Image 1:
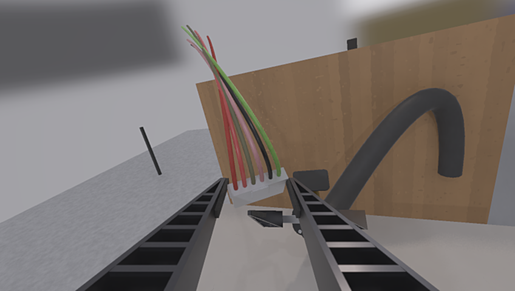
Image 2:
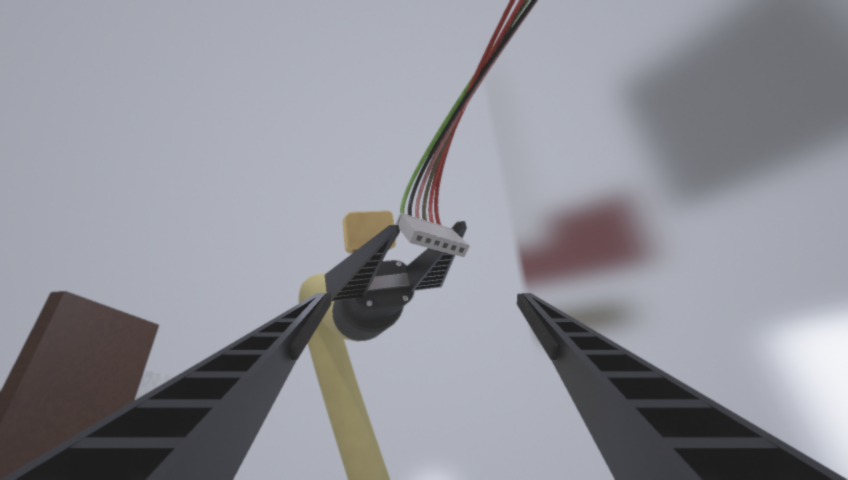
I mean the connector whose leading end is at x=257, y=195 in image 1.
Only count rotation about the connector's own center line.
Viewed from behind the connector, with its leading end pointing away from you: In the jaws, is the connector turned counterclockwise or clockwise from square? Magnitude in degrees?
Counterclockwise, 19°
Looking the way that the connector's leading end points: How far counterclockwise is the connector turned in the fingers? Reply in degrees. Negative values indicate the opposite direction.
19
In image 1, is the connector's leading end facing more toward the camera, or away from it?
Away
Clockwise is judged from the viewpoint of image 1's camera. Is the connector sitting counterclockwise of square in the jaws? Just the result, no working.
Yes
